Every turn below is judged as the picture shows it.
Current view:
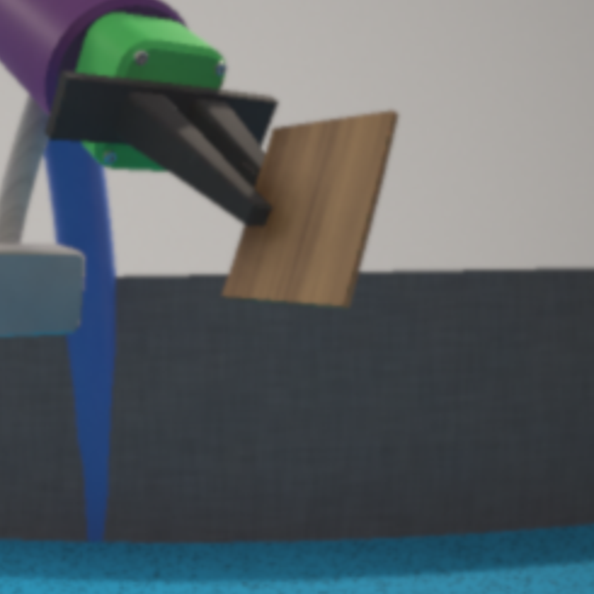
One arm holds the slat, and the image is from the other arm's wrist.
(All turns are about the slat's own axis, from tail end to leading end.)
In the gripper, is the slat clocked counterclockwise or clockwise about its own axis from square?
clockwise

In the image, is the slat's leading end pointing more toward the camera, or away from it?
toward
